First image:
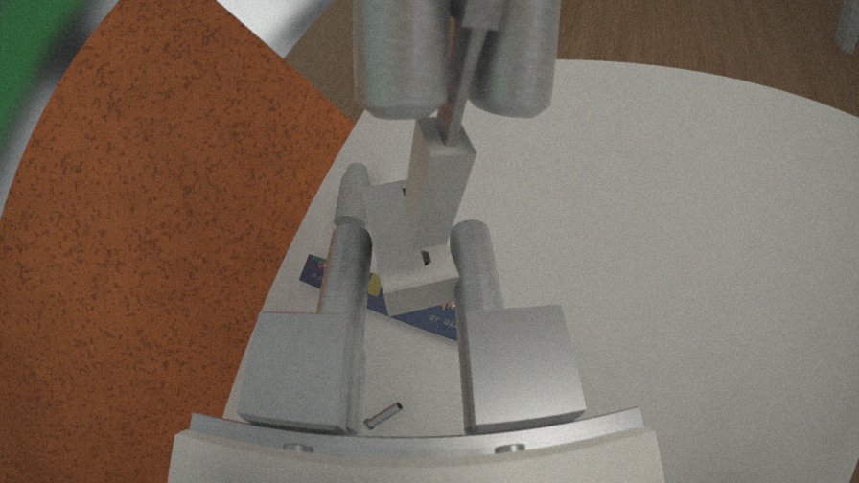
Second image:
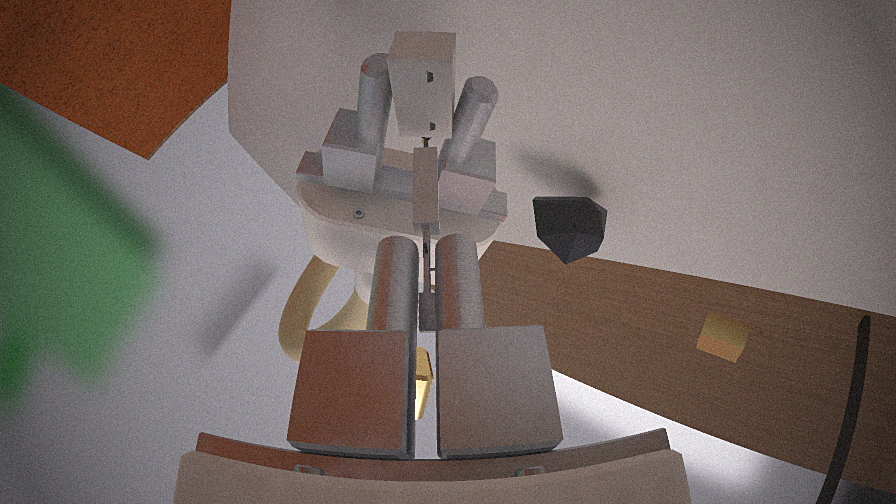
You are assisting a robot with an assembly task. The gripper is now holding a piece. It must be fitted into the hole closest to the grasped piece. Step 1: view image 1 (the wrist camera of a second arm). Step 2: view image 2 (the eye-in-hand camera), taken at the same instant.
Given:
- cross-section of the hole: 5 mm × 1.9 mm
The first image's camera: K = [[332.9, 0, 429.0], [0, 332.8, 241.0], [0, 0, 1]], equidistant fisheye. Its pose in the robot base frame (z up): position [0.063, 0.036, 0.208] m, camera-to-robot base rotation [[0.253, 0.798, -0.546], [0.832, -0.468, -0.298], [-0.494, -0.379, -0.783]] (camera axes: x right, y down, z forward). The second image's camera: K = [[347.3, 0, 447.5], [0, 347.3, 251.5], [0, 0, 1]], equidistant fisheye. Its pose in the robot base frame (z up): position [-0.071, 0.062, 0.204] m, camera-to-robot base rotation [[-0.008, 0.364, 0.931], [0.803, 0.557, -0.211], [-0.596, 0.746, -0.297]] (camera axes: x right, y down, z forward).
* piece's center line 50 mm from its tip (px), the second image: (427, 290)
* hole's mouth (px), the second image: (432, 126)
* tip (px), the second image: (426, 143)
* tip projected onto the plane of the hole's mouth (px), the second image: (428, 126)
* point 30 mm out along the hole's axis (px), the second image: (422, 200)
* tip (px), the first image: (421, 241)

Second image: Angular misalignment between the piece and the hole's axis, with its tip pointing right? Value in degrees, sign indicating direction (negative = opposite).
-7

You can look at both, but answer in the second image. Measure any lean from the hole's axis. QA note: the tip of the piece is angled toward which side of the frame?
Left

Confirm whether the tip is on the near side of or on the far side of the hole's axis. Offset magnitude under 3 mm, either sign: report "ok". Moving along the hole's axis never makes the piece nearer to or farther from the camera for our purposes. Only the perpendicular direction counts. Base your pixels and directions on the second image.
ok
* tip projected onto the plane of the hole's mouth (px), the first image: (421, 258)
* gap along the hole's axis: 8 mm
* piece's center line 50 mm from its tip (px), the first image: (469, 28)

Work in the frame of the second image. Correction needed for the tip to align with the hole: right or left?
right

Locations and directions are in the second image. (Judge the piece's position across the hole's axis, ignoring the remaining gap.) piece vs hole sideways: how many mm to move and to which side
1 mm, right
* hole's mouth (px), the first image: (426, 257)

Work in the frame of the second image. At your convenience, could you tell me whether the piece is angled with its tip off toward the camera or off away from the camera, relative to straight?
Toward

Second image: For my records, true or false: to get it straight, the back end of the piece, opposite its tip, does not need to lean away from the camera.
True

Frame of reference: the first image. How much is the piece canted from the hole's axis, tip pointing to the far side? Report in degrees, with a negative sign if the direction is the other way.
1

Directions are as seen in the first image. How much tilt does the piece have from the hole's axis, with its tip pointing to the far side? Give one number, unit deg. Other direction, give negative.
1
